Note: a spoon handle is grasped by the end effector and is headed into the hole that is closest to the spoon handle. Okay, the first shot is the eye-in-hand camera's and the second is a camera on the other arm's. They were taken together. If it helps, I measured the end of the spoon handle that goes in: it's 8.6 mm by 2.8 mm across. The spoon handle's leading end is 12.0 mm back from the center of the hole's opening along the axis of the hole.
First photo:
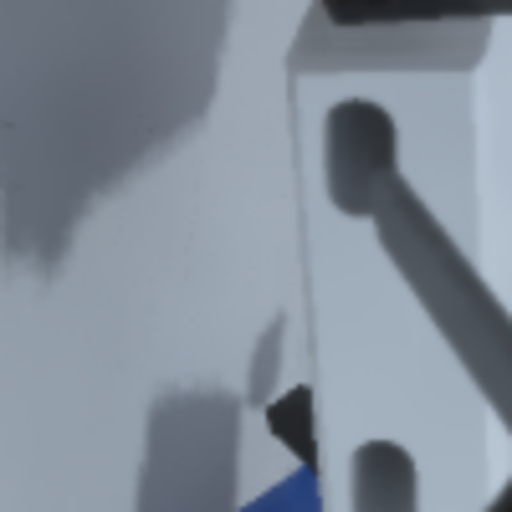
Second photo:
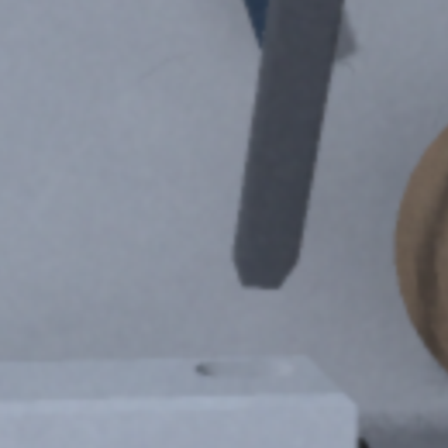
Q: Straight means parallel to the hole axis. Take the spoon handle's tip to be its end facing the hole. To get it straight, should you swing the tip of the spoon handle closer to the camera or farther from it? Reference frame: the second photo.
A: closer
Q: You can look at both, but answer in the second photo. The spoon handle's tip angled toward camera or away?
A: away
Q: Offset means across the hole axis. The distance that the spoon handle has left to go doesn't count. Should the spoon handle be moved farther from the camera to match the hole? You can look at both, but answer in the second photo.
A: Yes
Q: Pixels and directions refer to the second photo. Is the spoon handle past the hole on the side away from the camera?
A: No
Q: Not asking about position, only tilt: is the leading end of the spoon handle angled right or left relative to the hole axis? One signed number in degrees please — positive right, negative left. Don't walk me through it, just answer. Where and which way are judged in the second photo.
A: -7
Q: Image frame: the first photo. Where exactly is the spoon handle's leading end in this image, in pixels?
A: (379, 194)
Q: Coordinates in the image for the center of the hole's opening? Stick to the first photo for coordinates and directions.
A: (360, 158)
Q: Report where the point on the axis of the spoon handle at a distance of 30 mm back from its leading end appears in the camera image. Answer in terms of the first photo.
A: (461, 306)
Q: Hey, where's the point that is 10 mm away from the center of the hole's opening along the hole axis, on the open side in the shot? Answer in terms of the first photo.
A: (347, 197)
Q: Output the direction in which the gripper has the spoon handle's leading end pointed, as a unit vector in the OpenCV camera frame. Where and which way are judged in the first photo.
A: [-0.34, -0.47, 0.81]
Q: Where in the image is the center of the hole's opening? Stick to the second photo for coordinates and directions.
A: (245, 368)
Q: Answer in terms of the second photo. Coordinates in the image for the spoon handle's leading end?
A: (260, 285)
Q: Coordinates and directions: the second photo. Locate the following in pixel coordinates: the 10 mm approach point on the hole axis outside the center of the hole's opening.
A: (246, 295)
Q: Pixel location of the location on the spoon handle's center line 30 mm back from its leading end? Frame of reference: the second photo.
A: (296, 66)
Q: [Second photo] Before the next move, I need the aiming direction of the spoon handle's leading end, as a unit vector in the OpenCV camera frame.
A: [-0.06, 0.89, 0.46]
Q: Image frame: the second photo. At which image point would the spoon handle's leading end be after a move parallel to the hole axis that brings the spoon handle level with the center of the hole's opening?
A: (260, 375)
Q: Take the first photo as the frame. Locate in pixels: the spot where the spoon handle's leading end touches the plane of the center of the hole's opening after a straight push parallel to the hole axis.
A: (393, 148)
